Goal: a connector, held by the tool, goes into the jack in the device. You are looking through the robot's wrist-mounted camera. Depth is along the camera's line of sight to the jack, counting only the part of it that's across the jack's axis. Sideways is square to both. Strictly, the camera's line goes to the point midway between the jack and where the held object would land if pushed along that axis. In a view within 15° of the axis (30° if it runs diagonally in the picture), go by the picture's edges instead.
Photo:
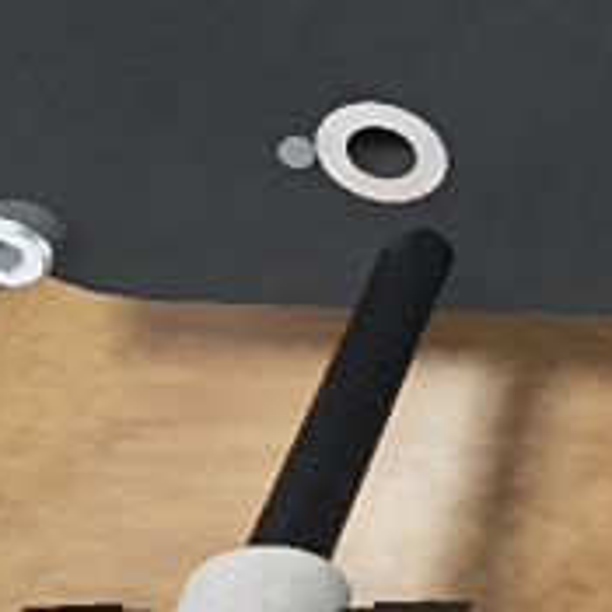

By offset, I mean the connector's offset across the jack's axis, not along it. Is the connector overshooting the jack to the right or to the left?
right

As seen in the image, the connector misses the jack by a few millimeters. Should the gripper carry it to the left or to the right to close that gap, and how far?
To the left, 5 mm

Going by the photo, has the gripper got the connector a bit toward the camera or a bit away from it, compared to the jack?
A bit away from the camera, 1 mm.

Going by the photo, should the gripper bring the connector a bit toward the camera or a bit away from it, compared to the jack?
A bit toward the camera, 1 mm.

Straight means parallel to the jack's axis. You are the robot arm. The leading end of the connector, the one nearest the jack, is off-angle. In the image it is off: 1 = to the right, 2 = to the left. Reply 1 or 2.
2

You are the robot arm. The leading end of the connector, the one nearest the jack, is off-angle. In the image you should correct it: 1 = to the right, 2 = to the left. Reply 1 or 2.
1

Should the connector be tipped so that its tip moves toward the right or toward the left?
Its tip should move toward the right.
